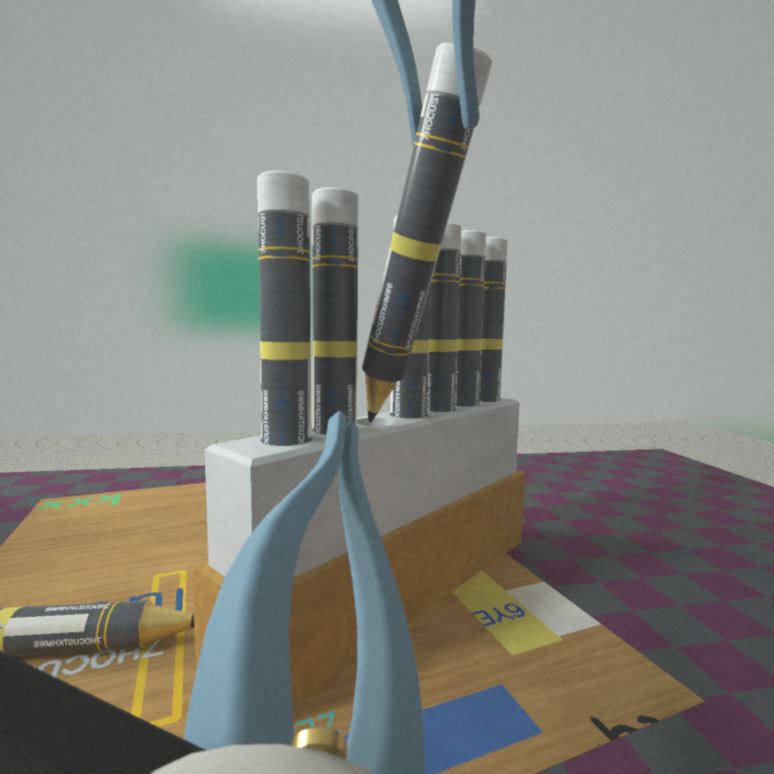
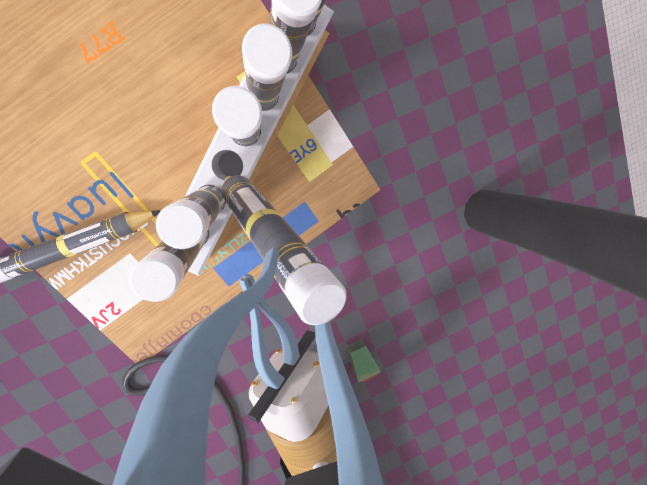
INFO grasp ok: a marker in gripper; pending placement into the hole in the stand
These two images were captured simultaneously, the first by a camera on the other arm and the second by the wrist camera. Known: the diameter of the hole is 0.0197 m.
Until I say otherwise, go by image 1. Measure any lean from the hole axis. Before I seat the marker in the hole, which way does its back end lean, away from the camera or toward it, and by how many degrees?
Toward the camera, by 20 degrees.
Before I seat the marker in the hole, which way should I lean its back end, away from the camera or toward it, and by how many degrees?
Away from the camera, by 20 degrees.
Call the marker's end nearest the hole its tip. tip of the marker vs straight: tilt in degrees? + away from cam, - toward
+20°
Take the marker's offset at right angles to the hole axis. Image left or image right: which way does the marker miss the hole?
Image left
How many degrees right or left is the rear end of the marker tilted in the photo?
12° right.
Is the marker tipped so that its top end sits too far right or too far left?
right
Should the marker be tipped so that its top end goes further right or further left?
left
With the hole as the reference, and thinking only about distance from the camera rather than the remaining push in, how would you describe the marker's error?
Closer to the camera than the target
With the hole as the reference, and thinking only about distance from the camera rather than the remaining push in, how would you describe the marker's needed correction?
Further from the camera
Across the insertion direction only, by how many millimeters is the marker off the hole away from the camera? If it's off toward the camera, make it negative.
-6.7 mm
